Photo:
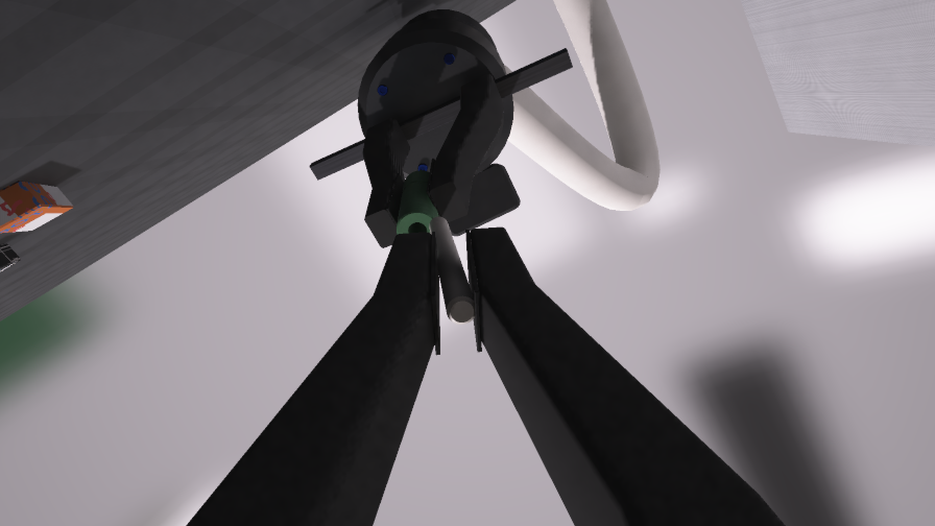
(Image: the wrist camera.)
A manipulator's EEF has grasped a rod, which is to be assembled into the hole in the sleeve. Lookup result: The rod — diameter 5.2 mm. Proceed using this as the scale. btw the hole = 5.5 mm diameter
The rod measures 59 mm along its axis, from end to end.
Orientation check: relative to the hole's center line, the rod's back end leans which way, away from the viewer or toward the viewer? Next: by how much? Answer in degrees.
Toward, 12 degrees
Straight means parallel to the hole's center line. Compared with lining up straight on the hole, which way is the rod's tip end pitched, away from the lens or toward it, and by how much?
Away from the lens, 12°
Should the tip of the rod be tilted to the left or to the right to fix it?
The tip should be tilted to the right.
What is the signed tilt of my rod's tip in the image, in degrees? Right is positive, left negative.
-3°
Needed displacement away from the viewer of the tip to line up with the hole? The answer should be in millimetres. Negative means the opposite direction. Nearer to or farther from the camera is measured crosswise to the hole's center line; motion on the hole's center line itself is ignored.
5.9
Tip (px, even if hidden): [438, 225]
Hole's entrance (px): [417, 230]
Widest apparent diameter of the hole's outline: 19 px
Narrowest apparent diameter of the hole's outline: 17 px
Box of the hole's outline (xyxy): [408, 222, 427, 239]
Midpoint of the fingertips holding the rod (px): [452, 256]
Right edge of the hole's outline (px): [427, 231]
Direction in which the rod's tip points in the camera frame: [-0.12, -0.31, 0.94]
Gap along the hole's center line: 7.7 mm
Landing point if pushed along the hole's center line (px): [438, 213]
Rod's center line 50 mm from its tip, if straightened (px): [437, 340]
